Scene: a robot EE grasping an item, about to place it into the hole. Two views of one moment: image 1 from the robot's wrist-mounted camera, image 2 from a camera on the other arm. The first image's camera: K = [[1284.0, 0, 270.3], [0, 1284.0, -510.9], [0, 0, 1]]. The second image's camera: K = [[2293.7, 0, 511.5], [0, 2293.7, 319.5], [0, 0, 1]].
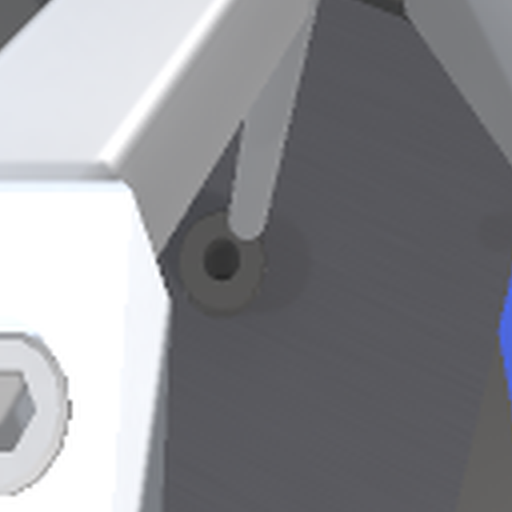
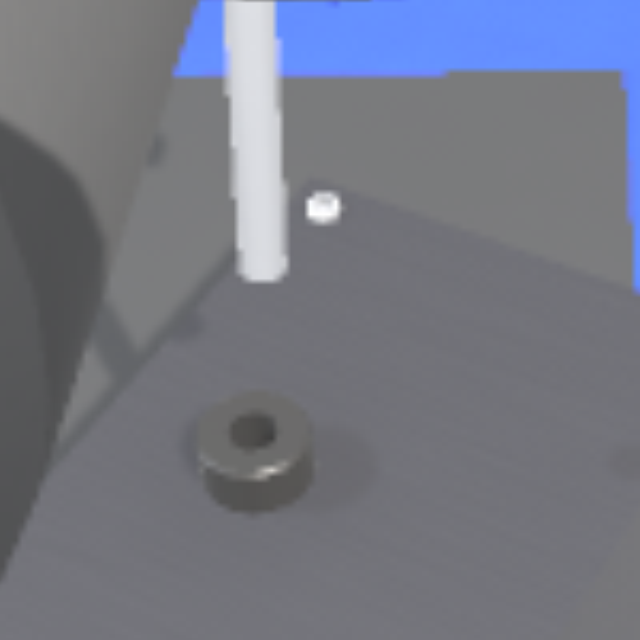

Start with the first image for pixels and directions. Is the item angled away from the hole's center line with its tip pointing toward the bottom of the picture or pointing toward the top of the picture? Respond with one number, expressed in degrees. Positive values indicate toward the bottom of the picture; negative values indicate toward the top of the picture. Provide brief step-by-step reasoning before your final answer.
Tip at [247, 219]
50 mm back along its center line: [269, 108]
If it were straight, that would be at [248, 123]
The difference has a component of 15.7 px toward the top of the picture
At about 8.93 px/mm, that's 15.7 / 8.93 = 1.8 mm
Its rear end leans asin(1.8 / 50) = 2° that way, so its tip points toward the bottom of the picture
Answer: 2
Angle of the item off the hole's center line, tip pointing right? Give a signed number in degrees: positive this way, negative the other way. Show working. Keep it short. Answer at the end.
Tip at [247, 219]
50 mm back along its center line: [269, 108]
If it were straight, that would be at [248, 123]
The difference has a component of 21.2 px right
At about 8.31 px/mm, that's 21.2 / 8.31 = 2.6 mm
Its rear end leans asin(2.6 / 50) = 3° that way, so its tip points left
Answer: -3
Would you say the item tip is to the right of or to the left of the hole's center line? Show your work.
Tip at [247, 219], hole at [221, 259]
Gap along the axis ≈ 28.7 mm
Pushed straight in, it lands at [246, 258]
Its miss has a component of 25.1 px right
Scale that way ≈ 6.03 px/mm
Offset = 25.1 / 6.03 = 4.2 mm
Answer: right
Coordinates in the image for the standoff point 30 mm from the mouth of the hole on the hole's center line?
[219, 217]
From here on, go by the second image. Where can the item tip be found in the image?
[263, 267]
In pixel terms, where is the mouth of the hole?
[252, 431]
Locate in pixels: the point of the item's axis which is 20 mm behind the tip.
[255, 132]
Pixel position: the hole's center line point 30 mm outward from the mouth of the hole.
[226, 257]
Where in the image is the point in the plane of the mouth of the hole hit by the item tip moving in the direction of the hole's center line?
[285, 433]
